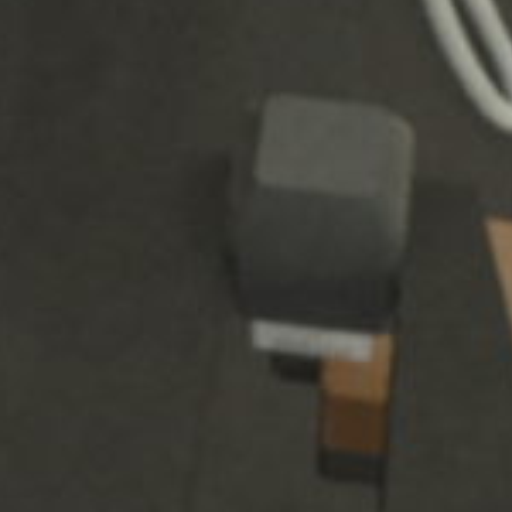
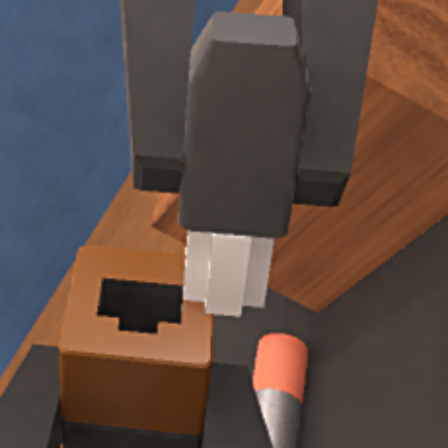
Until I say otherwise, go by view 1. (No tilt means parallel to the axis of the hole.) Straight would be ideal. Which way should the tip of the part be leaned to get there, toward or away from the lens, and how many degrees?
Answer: Toward the lens, 4°

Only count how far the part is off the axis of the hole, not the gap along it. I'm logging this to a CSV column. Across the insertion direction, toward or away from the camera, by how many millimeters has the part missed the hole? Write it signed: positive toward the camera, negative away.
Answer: 4

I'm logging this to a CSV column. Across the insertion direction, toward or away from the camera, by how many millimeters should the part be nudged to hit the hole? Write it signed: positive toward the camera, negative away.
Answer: -4

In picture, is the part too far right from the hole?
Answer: No

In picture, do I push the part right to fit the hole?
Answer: Yes
